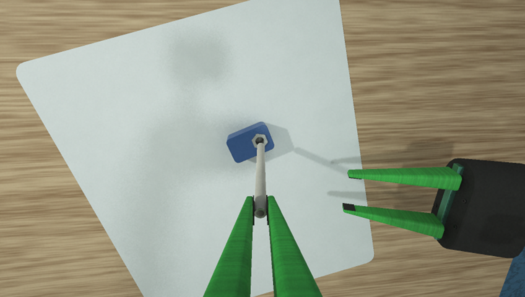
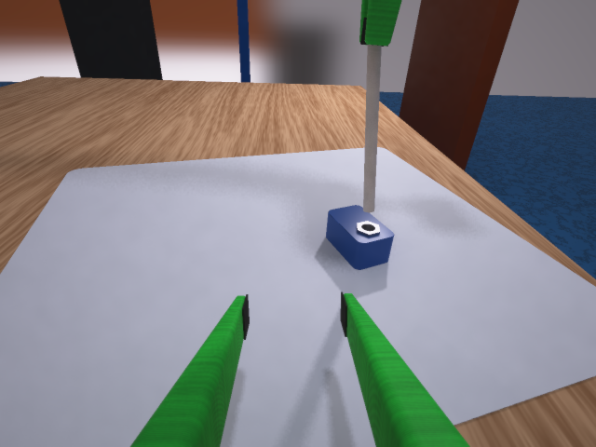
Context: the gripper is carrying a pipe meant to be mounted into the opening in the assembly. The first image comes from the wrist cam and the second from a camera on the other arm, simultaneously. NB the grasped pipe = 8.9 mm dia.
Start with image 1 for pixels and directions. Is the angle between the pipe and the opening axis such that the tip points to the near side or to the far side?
Near side
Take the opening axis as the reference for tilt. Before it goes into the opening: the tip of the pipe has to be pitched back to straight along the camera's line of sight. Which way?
Away from the lens
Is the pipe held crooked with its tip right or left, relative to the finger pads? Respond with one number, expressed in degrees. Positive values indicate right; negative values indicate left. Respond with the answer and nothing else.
1
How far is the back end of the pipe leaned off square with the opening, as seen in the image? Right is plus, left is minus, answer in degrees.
-7°
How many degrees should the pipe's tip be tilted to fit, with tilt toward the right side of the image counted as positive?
-7°
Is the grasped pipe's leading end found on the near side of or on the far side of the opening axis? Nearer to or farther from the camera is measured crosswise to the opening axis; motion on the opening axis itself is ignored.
Far side
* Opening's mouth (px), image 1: [259, 141]
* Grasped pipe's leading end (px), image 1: [260, 146]
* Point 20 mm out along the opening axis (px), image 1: [261, 145]
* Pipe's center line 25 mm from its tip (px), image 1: [260, 154]
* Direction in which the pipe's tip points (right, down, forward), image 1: [0.00, -0.38, 0.93]
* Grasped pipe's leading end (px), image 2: [368, 210]
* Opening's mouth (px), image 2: [368, 227]
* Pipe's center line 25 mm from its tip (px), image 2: [369, 180]
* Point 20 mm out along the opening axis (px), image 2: [372, 206]
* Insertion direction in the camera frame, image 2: [-0.04, 0.85, 0.53]
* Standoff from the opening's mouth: 16.2 mm
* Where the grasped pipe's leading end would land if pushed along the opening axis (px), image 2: [365, 227]
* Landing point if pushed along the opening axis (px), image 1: [259, 142]
